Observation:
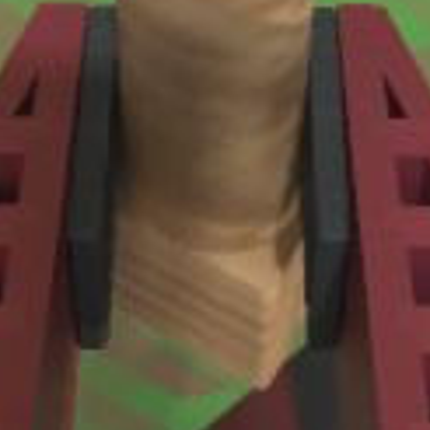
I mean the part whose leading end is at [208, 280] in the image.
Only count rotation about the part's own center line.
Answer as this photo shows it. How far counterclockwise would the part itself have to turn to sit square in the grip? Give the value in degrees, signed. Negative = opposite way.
29
